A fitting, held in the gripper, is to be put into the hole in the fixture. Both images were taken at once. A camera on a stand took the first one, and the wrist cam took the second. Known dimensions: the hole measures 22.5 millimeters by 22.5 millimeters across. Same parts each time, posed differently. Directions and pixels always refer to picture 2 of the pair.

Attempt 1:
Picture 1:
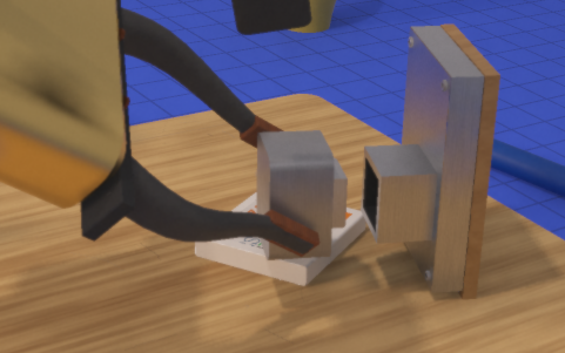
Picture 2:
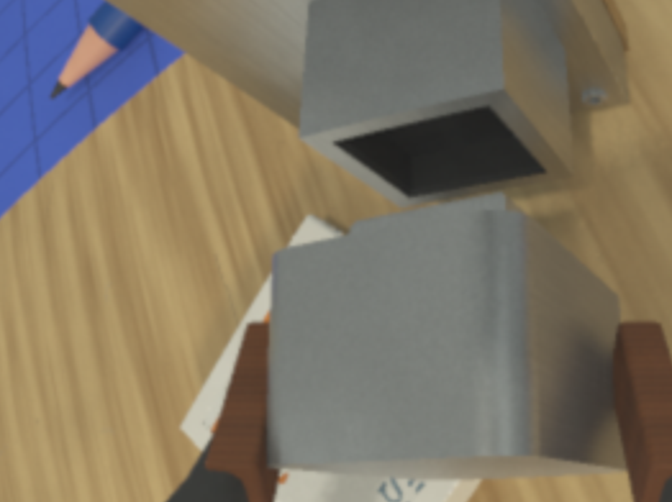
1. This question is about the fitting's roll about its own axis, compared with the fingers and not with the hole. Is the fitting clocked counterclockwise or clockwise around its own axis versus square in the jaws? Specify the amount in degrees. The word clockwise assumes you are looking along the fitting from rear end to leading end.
Counterclockwise, 26 degrees
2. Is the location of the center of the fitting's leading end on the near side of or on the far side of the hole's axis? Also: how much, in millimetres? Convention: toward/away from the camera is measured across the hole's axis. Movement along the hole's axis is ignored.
Near side, 5.0 mm
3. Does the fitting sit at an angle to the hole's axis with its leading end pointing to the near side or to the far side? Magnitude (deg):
0 degrees
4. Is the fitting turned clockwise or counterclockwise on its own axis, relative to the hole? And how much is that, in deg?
Counterclockwise, 2 degrees
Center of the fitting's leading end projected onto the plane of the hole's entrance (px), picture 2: (459, 142)
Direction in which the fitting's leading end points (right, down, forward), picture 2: [-0.01, -0.98, 0.19]

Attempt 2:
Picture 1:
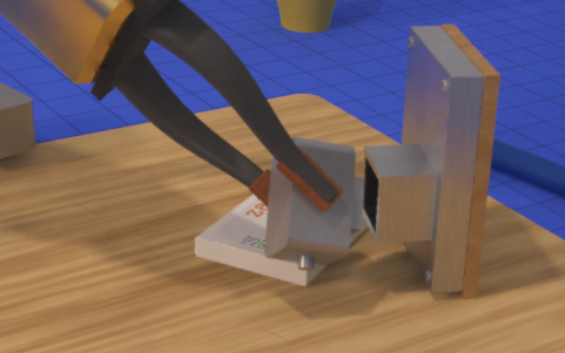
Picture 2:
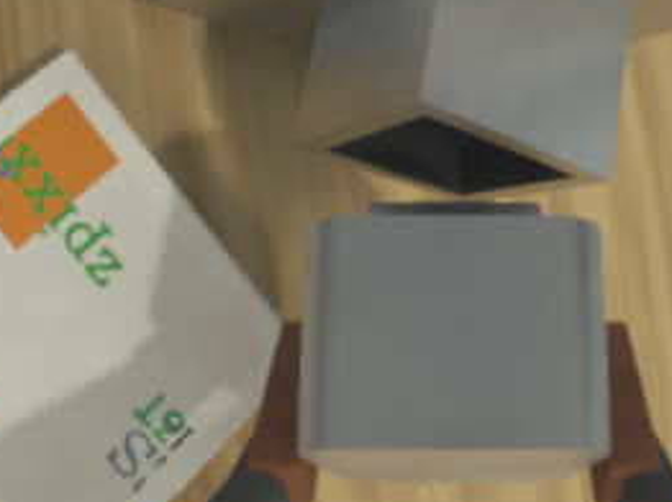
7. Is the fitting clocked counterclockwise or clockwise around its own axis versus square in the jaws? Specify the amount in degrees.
0 degrees
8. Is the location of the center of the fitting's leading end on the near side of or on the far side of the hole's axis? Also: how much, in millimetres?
Far side, 6.4 mm
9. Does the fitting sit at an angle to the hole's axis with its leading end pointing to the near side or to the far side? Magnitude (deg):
Far side, 10 degrees
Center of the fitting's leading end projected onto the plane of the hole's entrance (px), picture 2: (462, 177)
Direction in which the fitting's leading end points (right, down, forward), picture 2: [0.00, -0.97, 0.22]

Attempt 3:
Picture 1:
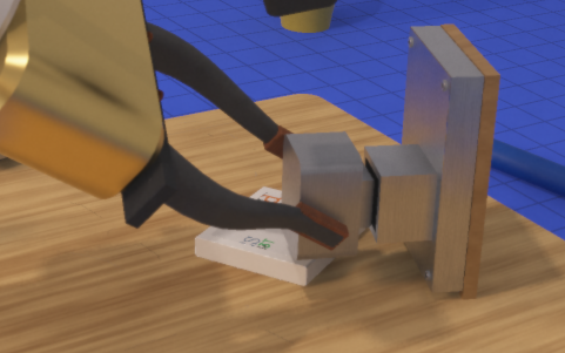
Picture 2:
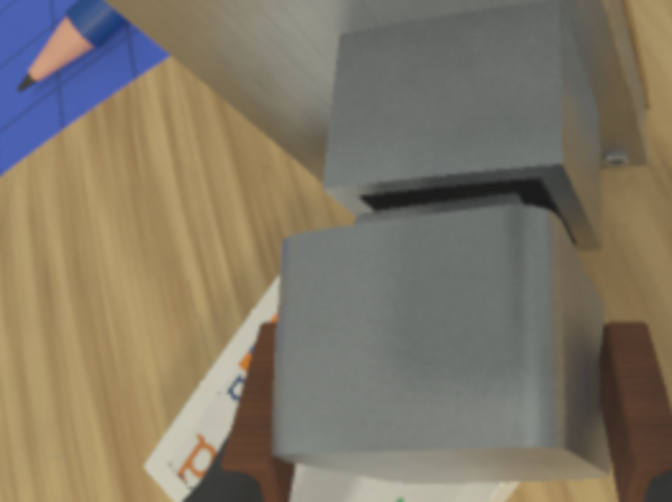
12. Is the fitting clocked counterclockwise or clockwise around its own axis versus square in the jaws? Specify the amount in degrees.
Counterclockwise, 18 degrees
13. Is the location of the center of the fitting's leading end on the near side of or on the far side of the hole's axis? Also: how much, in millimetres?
Far side, 0.6 mm
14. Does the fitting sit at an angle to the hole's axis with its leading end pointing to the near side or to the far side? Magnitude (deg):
Far side, 1 degree
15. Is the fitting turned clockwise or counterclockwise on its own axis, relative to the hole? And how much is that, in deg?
0 degrees
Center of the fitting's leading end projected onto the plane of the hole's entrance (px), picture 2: (461, 221)
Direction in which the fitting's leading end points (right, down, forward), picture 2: [0.00, -0.97, 0.22]

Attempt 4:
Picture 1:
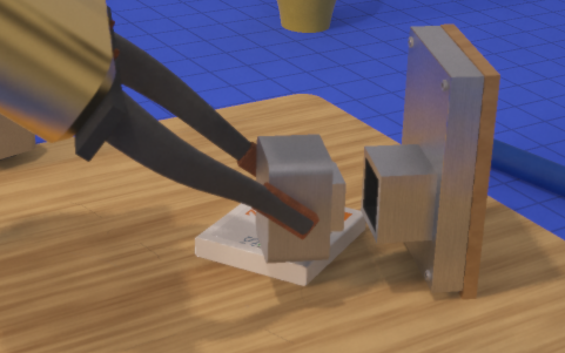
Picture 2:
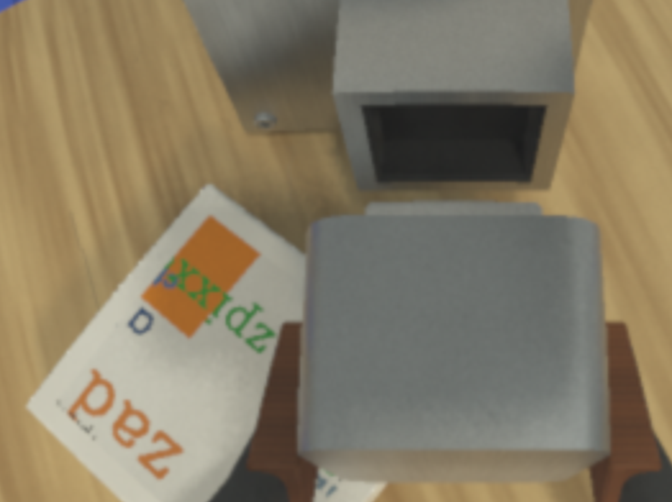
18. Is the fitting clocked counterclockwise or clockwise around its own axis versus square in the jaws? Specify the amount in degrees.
0 degrees
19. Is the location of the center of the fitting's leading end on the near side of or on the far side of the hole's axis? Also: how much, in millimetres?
0.0 mm
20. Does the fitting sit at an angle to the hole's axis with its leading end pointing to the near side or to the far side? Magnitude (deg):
0 degrees
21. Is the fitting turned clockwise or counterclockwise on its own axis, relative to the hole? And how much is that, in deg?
0 degrees
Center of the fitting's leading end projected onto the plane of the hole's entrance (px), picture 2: (453, 146)
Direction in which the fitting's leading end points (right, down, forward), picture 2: [0.00, -0.97, 0.22]

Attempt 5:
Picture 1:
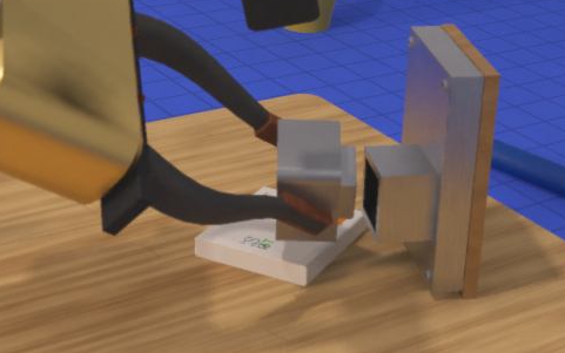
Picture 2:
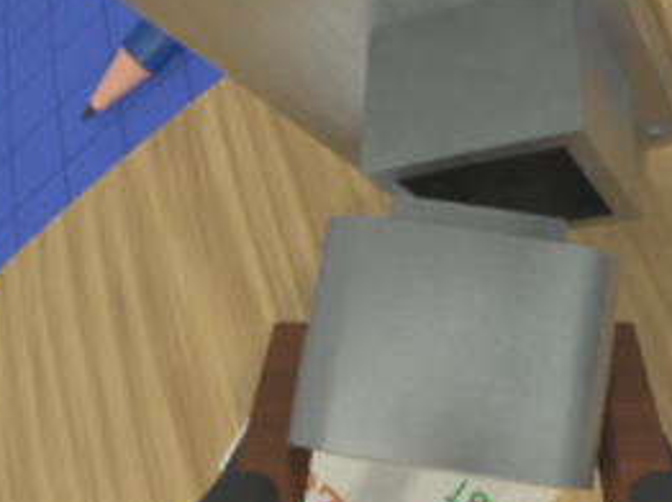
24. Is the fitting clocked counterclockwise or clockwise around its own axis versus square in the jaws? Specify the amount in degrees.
0 degrees
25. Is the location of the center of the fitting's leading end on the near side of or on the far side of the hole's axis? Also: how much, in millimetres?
Near side, 3.0 mm
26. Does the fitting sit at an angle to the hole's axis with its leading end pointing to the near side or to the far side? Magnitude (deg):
Near side, 4 degrees
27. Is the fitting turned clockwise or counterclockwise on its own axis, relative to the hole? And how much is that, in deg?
Clockwise, 25 degrees
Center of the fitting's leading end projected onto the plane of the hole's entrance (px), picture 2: (478, 189)
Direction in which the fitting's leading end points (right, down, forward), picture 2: [0.15, -0.98, 0.15]

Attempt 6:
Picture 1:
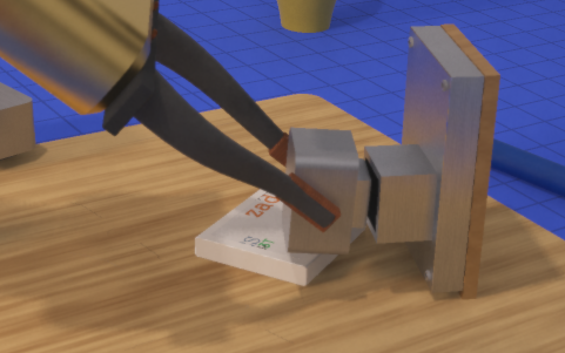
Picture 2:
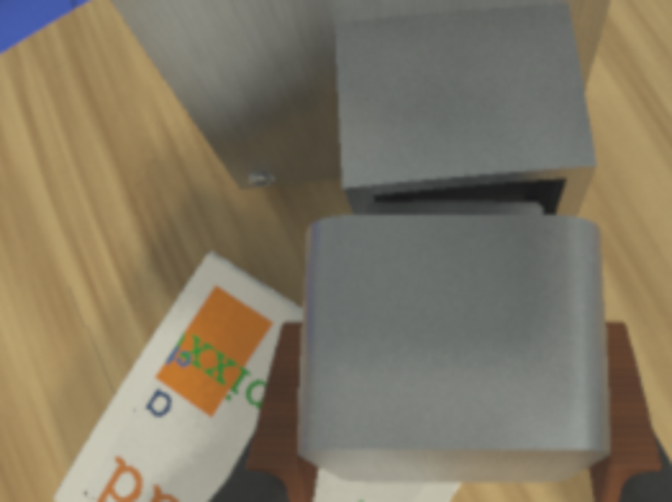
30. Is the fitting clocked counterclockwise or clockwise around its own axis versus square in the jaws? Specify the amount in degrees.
0 degrees
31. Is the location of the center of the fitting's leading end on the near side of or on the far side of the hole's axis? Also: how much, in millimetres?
Far side, 0.4 mm
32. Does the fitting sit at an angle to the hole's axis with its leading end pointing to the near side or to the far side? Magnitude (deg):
Far side, 3 degrees
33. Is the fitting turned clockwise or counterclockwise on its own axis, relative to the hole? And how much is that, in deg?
Clockwise, 1 degree
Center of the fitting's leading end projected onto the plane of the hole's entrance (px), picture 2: (452, 220)
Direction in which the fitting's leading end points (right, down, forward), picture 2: [0.00, -0.97, 0.22]
